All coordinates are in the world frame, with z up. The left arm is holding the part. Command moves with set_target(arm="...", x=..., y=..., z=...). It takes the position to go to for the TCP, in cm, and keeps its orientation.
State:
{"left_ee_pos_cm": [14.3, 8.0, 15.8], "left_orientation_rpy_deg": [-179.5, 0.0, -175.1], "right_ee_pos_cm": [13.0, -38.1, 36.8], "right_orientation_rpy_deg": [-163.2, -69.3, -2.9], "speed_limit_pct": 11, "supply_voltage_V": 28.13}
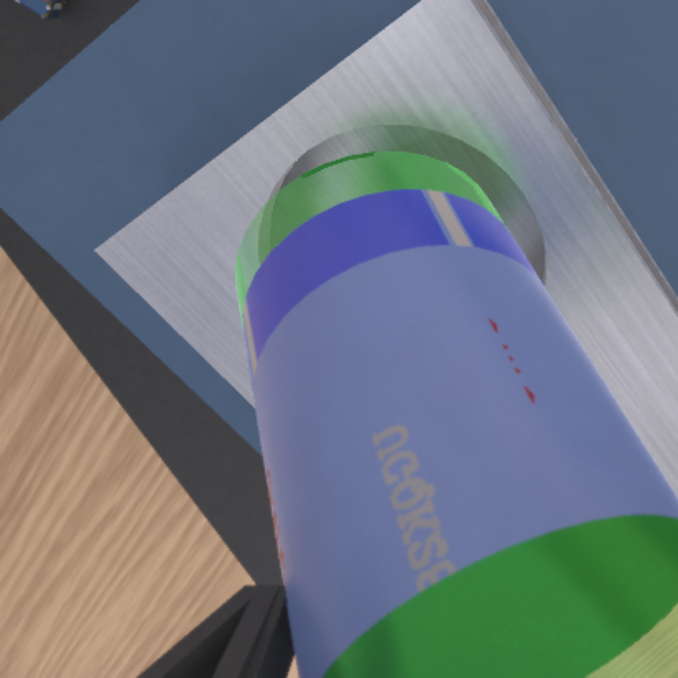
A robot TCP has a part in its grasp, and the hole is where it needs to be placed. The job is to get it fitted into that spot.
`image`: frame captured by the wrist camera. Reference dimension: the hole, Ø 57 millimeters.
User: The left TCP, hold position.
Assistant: set_target(arm="left", x=14.3, y=8.0, z=15.8)
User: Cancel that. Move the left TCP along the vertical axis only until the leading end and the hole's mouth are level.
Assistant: set_target(arm="left", x=14.3, y=8.0, z=14.8)
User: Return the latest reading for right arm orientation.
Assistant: [-163.2, -69.3, -2.9]
